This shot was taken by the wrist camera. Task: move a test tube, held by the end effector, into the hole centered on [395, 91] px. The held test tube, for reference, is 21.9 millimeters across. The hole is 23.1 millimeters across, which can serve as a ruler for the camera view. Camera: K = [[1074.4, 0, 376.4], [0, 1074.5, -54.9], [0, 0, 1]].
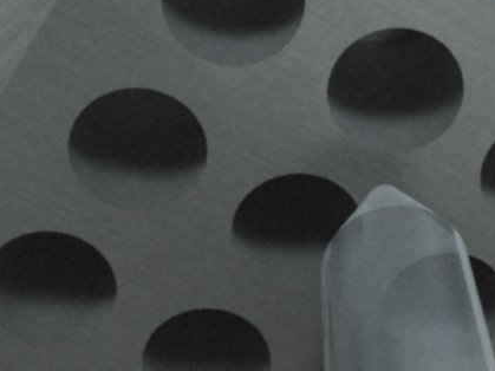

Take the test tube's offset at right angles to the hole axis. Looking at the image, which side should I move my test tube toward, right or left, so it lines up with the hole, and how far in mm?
Right, 4.9 mm

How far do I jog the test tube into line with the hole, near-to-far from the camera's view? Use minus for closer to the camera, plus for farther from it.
-15.2 mm
